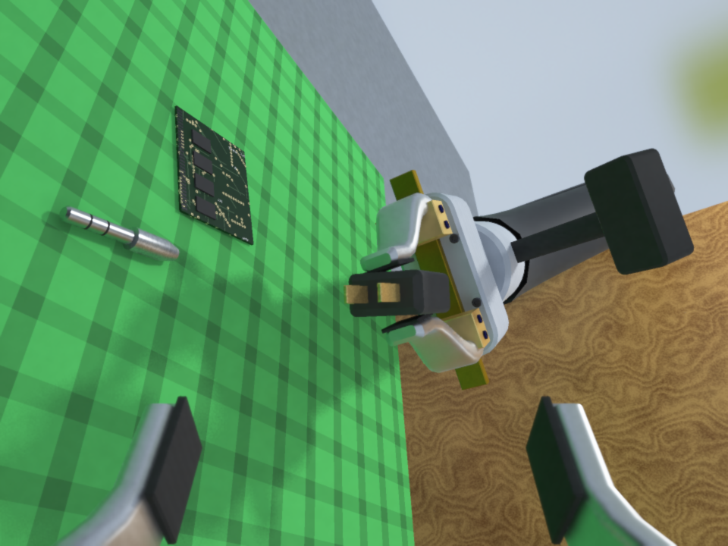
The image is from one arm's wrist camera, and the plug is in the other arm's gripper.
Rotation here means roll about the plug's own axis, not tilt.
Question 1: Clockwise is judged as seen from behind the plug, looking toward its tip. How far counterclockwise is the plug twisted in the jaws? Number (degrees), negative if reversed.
14.4

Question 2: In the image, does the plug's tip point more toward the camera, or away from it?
Toward

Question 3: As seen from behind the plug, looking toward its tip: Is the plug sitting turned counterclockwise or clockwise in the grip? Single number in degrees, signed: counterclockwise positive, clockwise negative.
14.4
